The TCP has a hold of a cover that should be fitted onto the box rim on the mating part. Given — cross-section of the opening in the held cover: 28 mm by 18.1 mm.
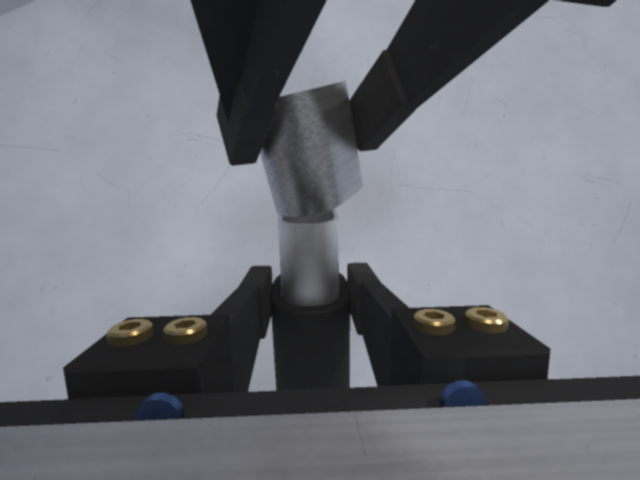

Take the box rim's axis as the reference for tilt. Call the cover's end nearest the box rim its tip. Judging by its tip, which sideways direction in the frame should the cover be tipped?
Left
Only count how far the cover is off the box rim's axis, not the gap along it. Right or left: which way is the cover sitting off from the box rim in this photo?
right
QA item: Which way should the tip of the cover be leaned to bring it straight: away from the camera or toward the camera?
The tip should be leaned 7° toward the camera.
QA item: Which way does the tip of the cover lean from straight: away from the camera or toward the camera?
The tip leans 7° away from the camera.
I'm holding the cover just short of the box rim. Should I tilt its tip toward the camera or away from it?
Toward the camera.
